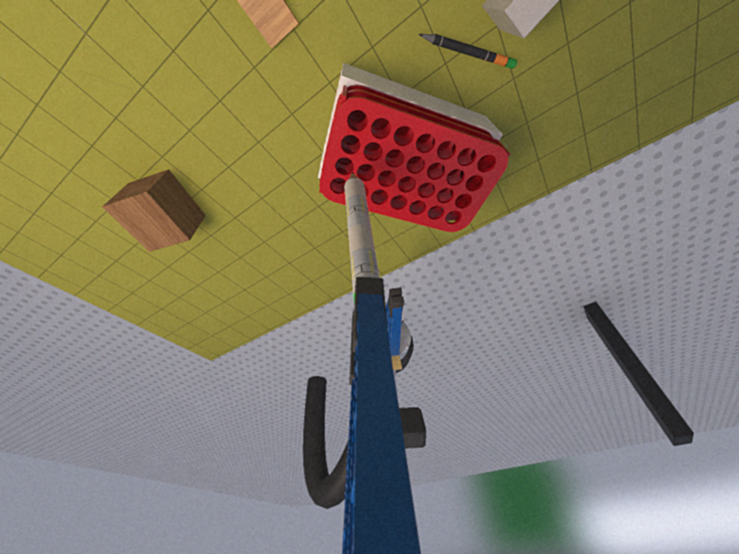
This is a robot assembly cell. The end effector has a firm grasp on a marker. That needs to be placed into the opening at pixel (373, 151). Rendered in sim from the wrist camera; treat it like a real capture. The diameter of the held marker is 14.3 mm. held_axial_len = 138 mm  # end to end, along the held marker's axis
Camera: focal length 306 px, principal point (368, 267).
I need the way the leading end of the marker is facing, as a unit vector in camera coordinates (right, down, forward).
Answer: [-0.10, -0.70, 0.71]
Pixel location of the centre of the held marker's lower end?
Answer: (352, 172)
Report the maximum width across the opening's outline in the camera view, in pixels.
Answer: 20 px
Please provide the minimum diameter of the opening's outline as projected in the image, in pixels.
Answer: 19 px
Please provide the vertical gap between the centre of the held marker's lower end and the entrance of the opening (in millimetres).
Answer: 24.9 mm
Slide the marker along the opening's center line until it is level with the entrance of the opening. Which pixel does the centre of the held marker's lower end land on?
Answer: (352, 159)
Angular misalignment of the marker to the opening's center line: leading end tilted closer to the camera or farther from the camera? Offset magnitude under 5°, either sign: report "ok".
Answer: ok
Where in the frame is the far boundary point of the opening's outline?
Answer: (373, 161)
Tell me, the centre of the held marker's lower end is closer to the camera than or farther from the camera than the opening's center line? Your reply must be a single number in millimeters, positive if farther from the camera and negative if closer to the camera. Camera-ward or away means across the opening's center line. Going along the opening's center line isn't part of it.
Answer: 5.4
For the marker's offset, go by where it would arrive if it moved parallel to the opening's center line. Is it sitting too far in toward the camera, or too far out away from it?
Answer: Too far out away from it
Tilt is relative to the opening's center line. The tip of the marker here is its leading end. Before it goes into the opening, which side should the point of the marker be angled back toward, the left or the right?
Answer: It should be angled back toward the right.
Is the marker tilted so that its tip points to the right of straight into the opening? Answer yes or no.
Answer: no
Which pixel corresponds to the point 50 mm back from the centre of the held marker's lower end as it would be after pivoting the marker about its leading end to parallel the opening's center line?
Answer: (352, 207)
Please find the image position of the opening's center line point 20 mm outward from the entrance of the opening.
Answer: (374, 162)
